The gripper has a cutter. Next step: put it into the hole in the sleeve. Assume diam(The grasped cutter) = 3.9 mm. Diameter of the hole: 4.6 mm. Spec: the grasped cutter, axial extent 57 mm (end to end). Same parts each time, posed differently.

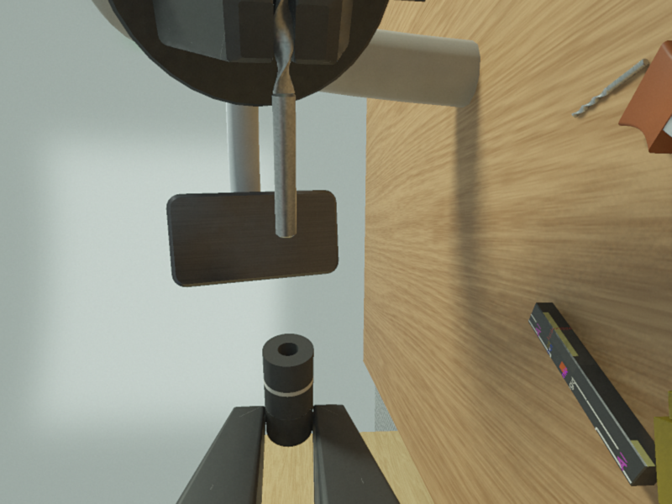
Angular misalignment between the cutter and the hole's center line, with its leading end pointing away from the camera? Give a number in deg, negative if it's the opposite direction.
0.0
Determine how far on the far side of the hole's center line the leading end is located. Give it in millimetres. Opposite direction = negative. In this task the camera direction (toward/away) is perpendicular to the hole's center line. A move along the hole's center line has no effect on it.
0
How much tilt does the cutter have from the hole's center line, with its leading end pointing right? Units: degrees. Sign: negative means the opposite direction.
0.0
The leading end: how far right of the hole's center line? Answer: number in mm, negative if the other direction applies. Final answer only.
0
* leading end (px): (286, 234)
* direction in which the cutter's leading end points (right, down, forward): [-0.04, 0.90, 0.44]
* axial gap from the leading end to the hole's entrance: 27 mm

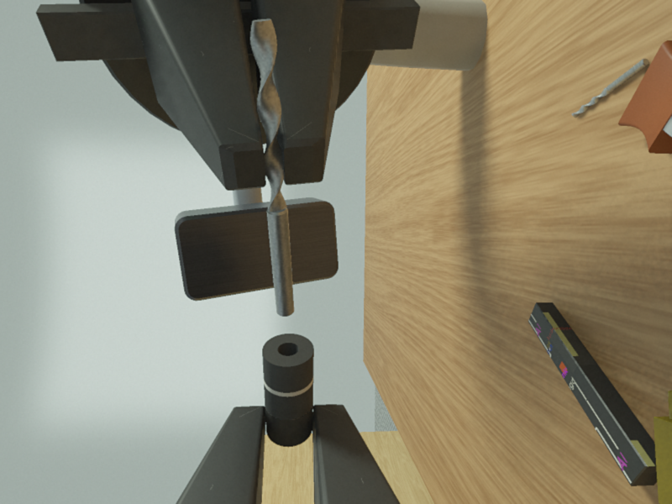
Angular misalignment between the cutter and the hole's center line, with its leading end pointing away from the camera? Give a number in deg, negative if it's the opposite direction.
7.1
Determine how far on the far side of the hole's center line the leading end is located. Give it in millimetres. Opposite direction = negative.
4
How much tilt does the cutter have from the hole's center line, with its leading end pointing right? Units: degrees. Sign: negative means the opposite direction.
2.6
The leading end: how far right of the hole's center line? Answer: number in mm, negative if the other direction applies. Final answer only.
0
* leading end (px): (285, 311)
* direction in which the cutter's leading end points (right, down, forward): [0.00, 0.83, 0.55]
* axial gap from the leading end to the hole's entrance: 7 mm

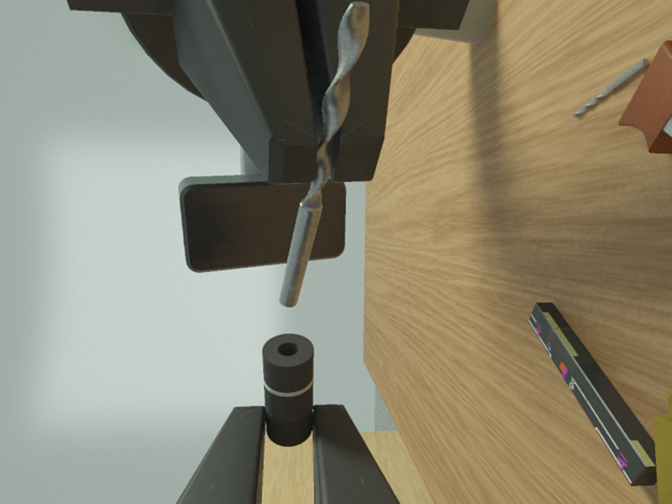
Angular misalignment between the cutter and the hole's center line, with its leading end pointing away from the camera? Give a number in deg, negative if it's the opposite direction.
15.5
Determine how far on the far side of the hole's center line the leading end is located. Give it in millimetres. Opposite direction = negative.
1
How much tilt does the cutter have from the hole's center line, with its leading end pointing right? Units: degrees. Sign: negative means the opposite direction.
-9.8
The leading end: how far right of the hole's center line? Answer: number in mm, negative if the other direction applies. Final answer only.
0
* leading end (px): (288, 301)
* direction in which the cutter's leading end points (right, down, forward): [-0.23, 0.74, 0.63]
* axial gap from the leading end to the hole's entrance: 11 mm

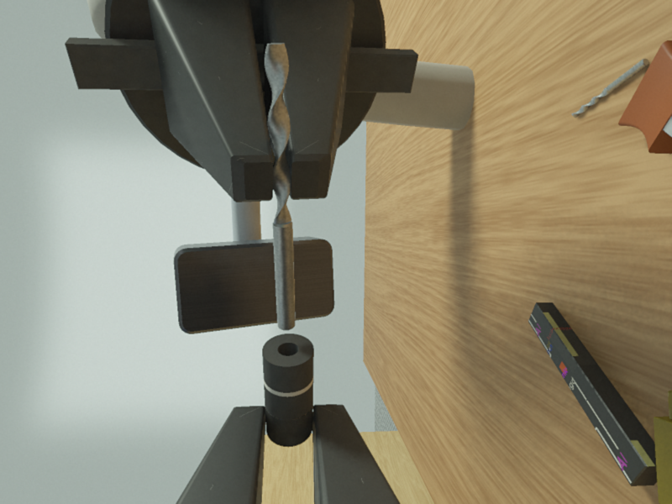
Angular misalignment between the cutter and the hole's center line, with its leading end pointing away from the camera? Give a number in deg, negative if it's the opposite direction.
2.1
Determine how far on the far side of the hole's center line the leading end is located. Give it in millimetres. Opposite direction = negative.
3
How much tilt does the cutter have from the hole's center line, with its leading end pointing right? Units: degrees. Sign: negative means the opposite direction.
0.9
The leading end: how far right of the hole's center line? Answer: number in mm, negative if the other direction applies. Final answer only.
0
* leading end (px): (286, 326)
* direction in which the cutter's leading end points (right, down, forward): [-0.02, 0.88, 0.47]
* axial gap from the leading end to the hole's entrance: 4 mm

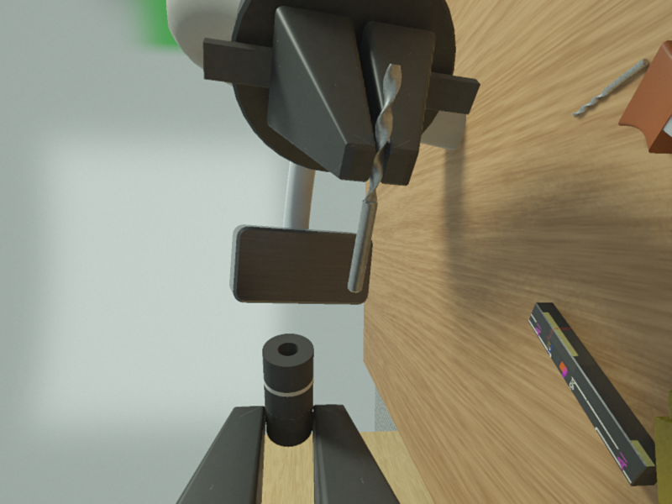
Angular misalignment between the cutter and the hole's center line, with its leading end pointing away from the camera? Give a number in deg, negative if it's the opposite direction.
-1.4
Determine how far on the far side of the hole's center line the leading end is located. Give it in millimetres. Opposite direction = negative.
25
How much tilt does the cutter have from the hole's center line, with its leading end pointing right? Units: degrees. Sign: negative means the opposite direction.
-6.0
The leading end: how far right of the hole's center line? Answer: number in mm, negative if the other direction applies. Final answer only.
16
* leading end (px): (354, 289)
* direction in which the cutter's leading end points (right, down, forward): [-0.14, 0.90, 0.41]
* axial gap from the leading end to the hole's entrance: 0 mm

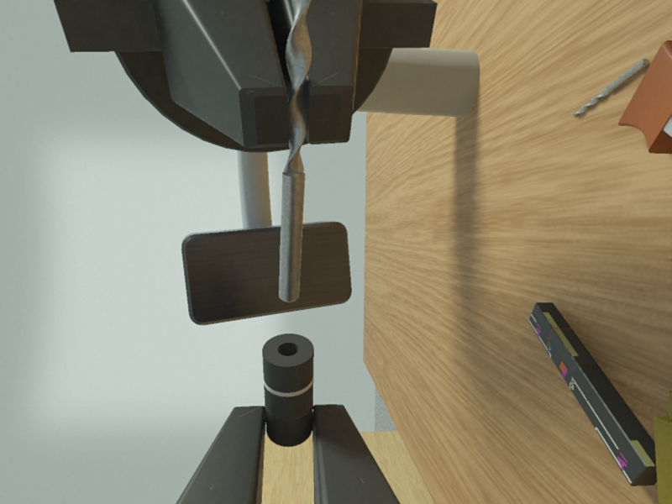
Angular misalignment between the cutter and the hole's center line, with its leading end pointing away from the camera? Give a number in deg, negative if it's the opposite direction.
0.8
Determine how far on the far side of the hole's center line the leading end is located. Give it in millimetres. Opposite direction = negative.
-3
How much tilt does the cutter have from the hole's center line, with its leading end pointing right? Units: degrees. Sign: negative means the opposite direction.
-2.7
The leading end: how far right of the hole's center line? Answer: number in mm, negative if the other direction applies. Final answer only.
0
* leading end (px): (288, 297)
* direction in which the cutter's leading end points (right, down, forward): [-0.08, 0.89, 0.45]
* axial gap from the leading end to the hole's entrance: 15 mm

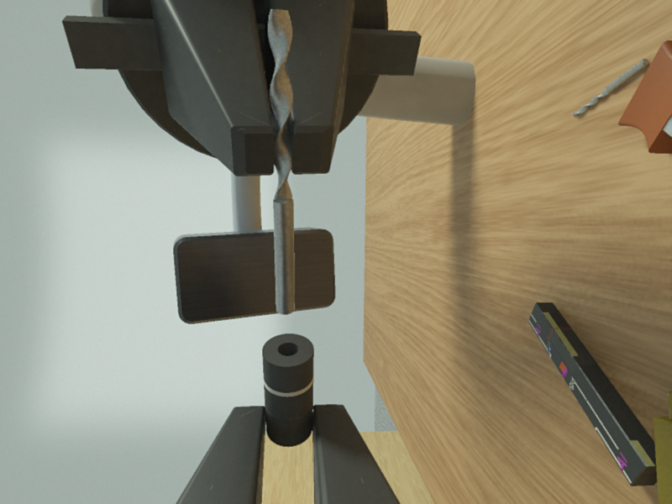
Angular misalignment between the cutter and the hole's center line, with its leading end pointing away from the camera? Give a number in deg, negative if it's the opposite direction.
0.0
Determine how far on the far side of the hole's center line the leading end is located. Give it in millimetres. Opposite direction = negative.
2
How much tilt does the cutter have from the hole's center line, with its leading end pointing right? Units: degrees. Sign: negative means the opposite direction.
0.0
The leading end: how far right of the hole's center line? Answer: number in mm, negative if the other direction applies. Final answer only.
0
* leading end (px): (285, 310)
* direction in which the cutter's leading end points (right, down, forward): [-0.04, 0.90, 0.44]
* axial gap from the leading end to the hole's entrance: 8 mm

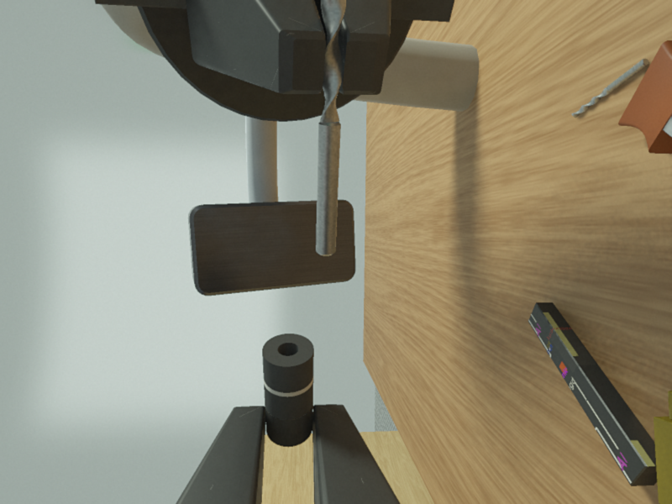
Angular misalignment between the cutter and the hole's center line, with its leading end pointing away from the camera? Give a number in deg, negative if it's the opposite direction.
1.0
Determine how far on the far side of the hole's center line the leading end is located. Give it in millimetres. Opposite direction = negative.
2
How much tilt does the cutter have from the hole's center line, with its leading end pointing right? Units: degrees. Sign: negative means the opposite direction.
-0.1
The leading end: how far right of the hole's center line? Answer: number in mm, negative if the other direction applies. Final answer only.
8
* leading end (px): (325, 252)
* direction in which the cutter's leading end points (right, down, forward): [-0.04, 0.89, 0.46]
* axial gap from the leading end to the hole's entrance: 23 mm
